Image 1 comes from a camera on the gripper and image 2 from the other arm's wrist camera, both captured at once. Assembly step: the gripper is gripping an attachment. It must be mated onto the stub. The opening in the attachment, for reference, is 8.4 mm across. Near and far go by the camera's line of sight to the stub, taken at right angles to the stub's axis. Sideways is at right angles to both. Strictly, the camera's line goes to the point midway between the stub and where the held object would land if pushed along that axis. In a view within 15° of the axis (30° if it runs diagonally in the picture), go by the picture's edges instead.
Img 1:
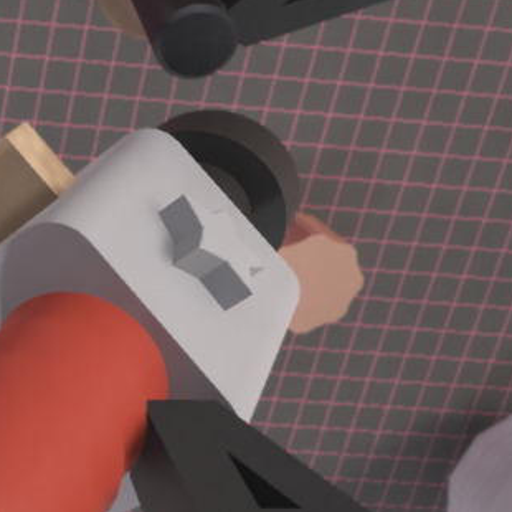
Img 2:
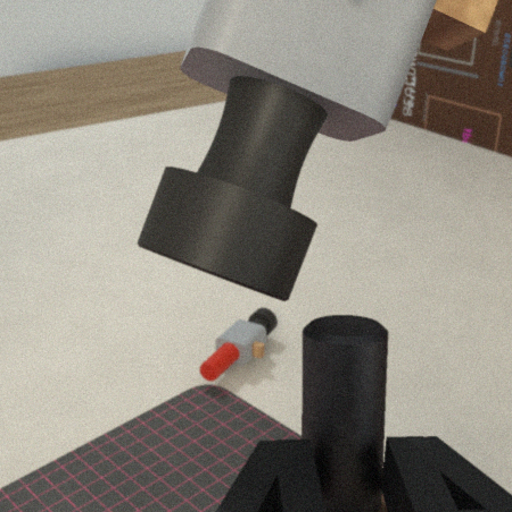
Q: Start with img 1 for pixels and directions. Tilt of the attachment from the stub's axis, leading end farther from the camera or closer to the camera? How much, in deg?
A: 20 degrees farther

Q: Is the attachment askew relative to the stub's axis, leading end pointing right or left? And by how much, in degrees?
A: 17 degrees right

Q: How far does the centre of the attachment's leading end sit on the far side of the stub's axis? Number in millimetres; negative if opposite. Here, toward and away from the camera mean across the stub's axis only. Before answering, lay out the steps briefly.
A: Img 1: leading end at (211, 187), stub at (197, 44)
Img 2: leading end at (211, 274), stub at (345, 325)
Let g be the gap along the axis, d the offset away from img 1's camera, and s the offset to the right in img 1
s ≈ -4.3 mm
In img 1 it looks 13.4 mm out along the axis: 0.42 g + 0.91 d + 0.04 s = 13.4
In img 2 it looks 4.7 mm out along the axis: 0.95 g + 0.01 d - 0.3 s = 4.7
Solving: g = 3.4 mm, d = 13.3 mm
Answer: 13.3
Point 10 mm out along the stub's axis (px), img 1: (219, 86)
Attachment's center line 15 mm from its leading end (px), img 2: (265, 132)
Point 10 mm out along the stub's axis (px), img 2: (347, 217)
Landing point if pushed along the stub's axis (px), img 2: (212, 307)
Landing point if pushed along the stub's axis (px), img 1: (204, 171)

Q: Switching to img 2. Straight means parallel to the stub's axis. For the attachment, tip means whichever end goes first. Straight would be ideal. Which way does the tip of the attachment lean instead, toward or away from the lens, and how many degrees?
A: Toward the lens, 15°

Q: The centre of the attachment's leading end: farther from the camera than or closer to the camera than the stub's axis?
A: Farther
